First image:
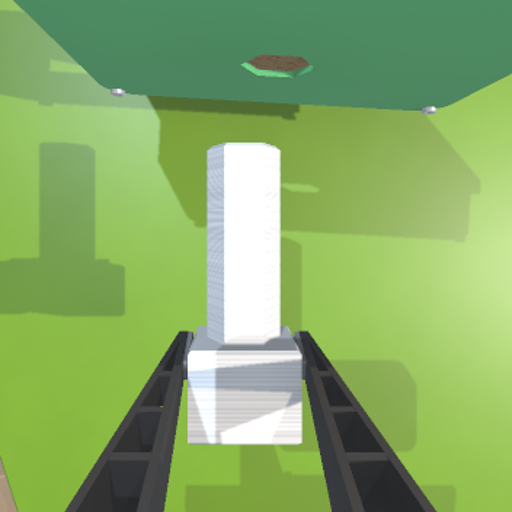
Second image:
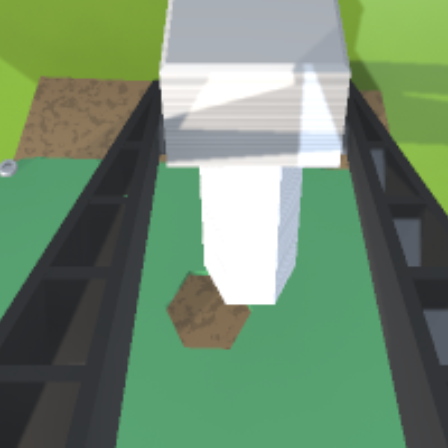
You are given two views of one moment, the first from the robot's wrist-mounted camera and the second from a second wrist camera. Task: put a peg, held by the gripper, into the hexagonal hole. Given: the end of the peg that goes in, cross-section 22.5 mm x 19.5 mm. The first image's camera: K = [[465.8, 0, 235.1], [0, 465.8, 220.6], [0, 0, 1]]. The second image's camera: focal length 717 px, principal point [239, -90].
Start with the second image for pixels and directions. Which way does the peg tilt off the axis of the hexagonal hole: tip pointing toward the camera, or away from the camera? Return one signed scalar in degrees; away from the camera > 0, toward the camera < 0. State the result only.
1

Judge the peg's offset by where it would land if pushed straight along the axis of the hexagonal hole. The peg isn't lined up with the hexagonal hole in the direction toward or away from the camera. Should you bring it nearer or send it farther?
Farther

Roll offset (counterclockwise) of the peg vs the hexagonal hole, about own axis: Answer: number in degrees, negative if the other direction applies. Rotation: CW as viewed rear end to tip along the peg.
0

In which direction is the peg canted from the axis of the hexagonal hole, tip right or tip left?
right

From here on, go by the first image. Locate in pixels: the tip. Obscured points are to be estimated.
[243, 146]

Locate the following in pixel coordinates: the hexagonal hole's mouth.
[278, 66]

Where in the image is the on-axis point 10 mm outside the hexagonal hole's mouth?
[276, 98]

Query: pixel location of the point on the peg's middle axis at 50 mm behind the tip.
[243, 308]

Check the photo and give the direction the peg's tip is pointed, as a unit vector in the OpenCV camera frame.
[0.00, -1.00, -0.01]

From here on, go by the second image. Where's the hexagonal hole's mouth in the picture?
[208, 308]

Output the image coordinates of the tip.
[249, 267]

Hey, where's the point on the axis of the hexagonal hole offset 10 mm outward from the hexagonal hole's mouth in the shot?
[210, 287]

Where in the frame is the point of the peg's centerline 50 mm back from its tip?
[251, 132]

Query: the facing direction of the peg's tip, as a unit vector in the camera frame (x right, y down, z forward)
[0.00, 0.84, 0.55]

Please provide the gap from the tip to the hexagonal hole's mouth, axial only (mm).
26.3 mm

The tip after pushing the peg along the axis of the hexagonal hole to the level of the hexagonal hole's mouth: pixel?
[243, 323]

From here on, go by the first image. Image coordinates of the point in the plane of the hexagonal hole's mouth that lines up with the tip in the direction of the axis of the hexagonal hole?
[248, 61]
